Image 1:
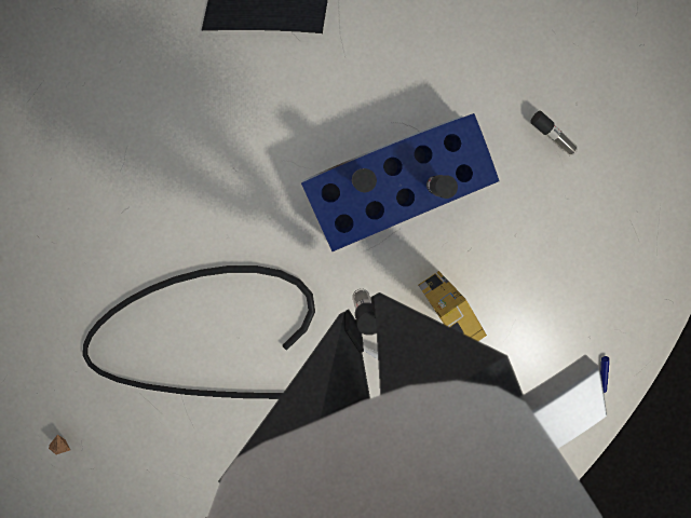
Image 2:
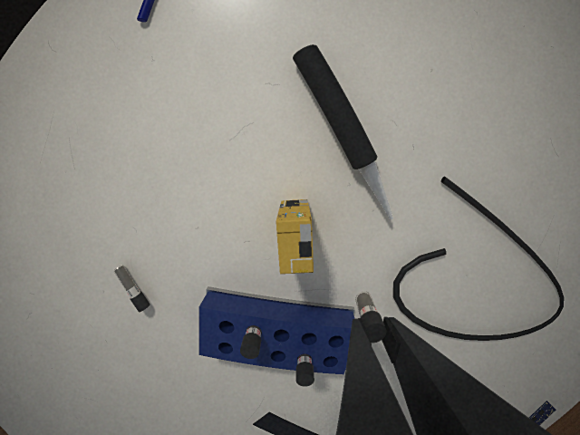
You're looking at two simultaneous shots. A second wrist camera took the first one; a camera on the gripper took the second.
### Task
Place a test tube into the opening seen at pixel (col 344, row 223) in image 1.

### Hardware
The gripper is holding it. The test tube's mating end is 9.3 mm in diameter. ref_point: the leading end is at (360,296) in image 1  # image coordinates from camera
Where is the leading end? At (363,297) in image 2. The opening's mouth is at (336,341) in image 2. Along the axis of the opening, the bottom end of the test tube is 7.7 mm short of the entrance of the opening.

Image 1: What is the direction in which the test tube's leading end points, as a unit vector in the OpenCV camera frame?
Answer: [-0.07, -0.23, 0.97]

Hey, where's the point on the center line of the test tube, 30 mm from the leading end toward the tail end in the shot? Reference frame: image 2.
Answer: (372,325)

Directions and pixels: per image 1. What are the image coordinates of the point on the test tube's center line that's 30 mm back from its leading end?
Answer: (368,318)

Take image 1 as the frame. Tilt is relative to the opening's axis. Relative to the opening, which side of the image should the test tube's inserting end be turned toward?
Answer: Right

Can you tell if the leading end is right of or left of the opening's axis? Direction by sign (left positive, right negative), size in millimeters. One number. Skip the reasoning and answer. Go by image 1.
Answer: -9

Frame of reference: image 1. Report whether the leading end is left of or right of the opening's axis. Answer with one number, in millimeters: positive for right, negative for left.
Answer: 9

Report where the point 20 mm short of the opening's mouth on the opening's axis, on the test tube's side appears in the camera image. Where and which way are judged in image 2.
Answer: (339,361)

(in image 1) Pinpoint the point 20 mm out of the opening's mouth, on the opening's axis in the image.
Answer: (344,229)

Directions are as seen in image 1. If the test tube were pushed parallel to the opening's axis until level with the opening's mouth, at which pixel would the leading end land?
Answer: (360,291)

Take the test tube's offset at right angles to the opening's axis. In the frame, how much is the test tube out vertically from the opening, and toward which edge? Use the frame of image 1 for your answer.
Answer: 38 mm, toward the bottom edge

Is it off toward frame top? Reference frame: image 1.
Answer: No

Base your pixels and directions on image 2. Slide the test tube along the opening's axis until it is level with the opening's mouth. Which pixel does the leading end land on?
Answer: (360,291)

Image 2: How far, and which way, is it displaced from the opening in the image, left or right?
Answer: 23 mm right

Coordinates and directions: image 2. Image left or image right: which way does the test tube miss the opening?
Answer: Image right
